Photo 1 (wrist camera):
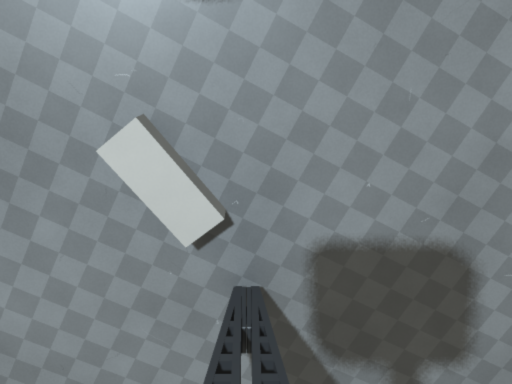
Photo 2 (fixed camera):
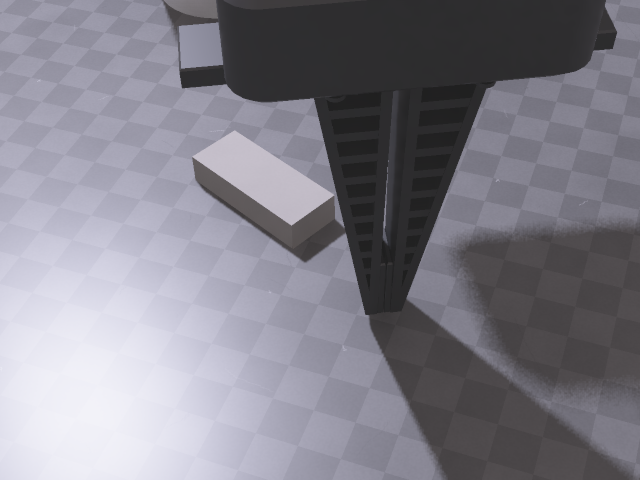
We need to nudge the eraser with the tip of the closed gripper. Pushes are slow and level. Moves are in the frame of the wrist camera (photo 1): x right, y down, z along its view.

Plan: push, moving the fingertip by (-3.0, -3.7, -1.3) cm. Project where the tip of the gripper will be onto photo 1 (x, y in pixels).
(174, 218)

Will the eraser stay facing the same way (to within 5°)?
No.
